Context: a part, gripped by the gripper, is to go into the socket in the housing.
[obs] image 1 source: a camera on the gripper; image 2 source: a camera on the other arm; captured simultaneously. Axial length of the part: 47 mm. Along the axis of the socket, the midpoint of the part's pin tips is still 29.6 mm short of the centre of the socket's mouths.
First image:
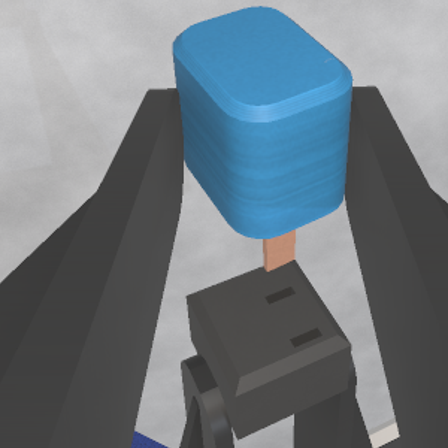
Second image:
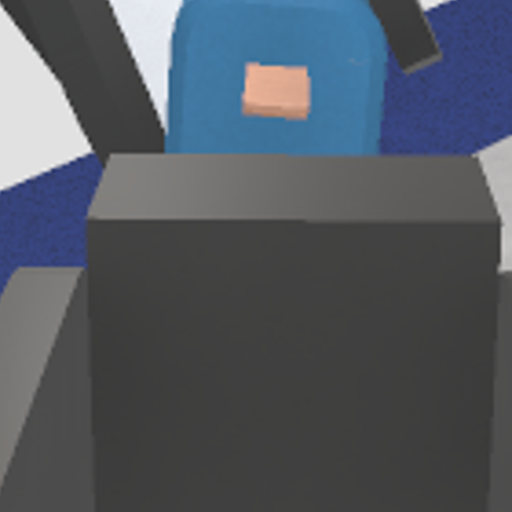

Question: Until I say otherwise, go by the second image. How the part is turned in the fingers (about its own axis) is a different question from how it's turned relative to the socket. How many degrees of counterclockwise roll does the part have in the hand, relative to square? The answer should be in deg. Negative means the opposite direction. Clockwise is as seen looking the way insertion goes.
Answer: 29.5

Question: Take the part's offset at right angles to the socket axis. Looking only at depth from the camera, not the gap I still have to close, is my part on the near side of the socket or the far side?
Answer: It's on the near side.

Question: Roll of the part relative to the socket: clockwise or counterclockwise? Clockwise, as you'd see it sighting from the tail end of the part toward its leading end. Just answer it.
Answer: Counterclockwise

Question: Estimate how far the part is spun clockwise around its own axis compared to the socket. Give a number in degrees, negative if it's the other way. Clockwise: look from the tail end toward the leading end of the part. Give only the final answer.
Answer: -3.9

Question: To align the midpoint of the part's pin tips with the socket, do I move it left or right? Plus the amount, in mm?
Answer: Right, 8 mm
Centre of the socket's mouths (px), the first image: (292, 315)
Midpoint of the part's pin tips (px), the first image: (263, 242)
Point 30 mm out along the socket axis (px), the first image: (294, 226)
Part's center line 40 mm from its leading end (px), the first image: (259, 83)
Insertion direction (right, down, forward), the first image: [0.03, 0.80, 0.59]
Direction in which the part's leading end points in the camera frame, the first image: [0.03, 0.81, 0.59]
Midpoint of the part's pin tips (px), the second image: (270, 174)
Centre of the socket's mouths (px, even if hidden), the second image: (358, 280)
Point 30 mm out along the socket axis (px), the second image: (349, 182)
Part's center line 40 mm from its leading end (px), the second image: (275, 86)
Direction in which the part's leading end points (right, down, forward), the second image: [0.00, 0.33, -0.95]
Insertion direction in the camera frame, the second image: [0.00, 0.33, -0.94]
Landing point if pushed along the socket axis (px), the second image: (265, 270)
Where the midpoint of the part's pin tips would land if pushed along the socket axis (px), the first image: (264, 330)
